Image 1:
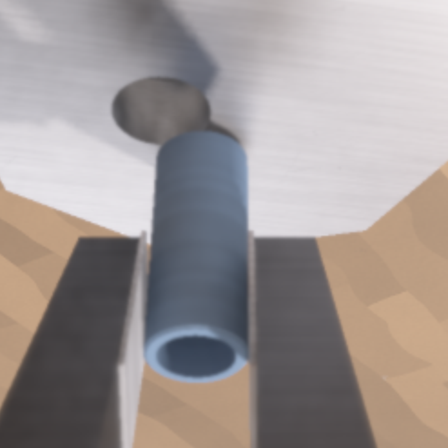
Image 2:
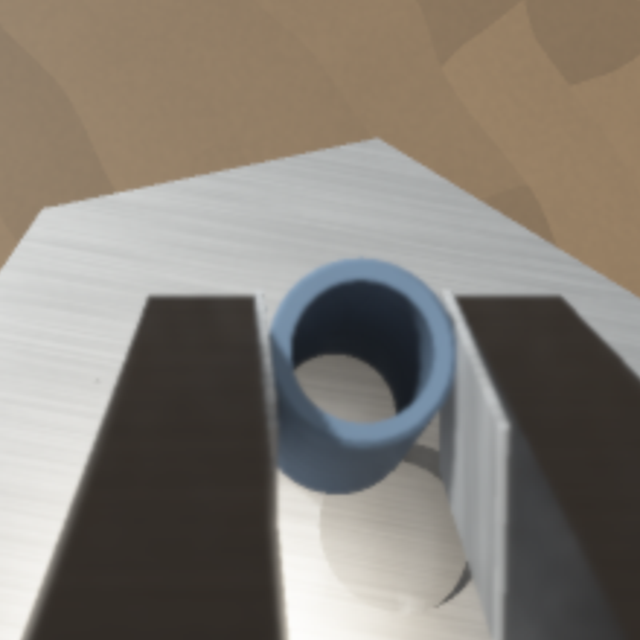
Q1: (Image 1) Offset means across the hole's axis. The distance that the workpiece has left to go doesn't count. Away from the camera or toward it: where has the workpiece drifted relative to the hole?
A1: Away from it
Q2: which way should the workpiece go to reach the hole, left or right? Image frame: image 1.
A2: left
